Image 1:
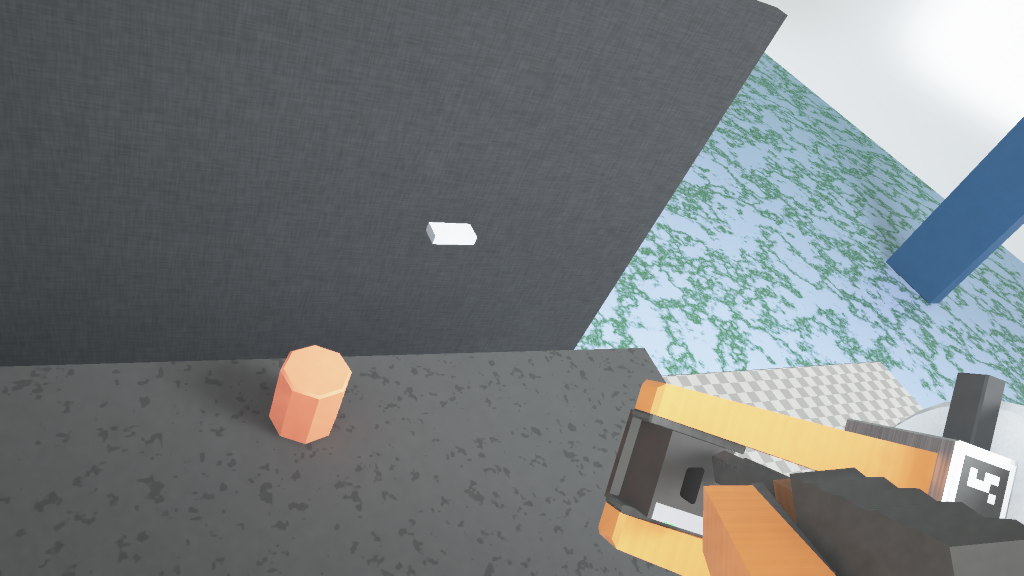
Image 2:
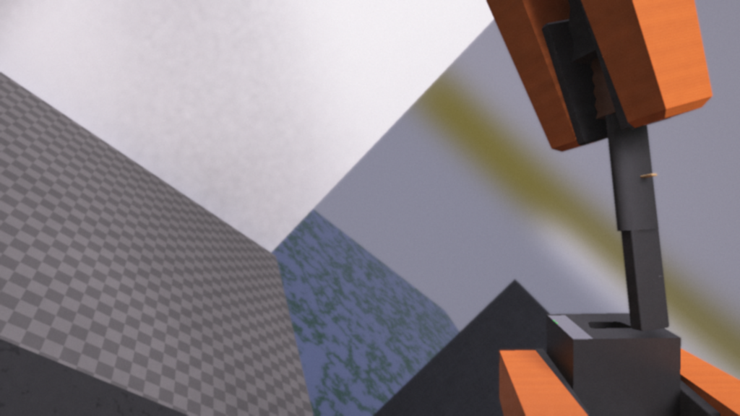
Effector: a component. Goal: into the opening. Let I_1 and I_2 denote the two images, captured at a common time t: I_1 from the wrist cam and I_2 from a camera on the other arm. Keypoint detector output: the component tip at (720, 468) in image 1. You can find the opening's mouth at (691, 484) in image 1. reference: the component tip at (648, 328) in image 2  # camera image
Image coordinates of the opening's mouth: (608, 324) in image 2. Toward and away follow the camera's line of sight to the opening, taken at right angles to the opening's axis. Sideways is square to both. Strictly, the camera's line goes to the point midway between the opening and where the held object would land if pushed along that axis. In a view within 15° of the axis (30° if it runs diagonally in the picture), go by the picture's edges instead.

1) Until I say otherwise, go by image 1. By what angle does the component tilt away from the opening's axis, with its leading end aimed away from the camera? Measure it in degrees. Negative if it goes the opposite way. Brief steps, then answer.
Leading end at (720, 468)
50 mm back along its center line: (839, 533)
If it were straight, that would be at (910, 547)
The difference has a component of 66.3 px nearer to the camera
At about 7.59 px/mm, that's 66.3 / 7.59 = 8.7 mm
Its rear end leans asin(8.7 / 50) = 10° that way, so its leading end points further from the camera
=> 10
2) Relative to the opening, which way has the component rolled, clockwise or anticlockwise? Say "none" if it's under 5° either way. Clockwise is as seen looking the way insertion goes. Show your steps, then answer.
Across its leading end, its midline runs from (718, 451) to (722, 484)
Matched to the opening, that would run from (725, 452) to (715, 483)
So it's rolled about 24° anticlockwise
=> Anticlockwise
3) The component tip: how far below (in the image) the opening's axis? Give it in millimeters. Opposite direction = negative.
-5.2
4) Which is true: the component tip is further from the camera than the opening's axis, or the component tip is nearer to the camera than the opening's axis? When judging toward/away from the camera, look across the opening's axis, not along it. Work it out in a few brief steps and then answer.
Image 1: leading end at (720, 468), opening at (691, 484)
Image 2: leading end at (648, 328), opening at (608, 324)
Let g be the gap along the axis, d the offset away from image 1's camera, and s the offset downward in image 1
s ≈ -5.2 mm
In image 1 it looks 3.6 mm out along the axis: 0.44 g + 0.9 d + 0.04 s = 3.6
In image 2 it looks 0.2 mm out along the axis: 0.96 g - 0.28 d - 0.09 s = 0.2
Solving: g = 0.8 mm, d = 3.8 mm
=> Further
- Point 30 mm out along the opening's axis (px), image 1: (775, 527)
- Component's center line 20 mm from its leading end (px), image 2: (635, 210)
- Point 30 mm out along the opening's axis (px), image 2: (608, 156)
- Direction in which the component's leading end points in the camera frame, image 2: [0.04, 0.99, -0.11]
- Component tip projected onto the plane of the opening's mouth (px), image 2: (648, 332)
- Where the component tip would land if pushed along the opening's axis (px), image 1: (718, 467)
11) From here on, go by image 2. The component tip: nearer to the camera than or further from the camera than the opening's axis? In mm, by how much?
1.9 mm nearer
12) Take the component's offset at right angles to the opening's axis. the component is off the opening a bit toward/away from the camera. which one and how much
toward, 1.9 mm
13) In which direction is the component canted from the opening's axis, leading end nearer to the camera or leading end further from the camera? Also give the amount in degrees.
9° nearer
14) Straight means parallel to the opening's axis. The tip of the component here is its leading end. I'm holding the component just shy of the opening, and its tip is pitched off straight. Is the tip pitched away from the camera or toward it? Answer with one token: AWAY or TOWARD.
TOWARD
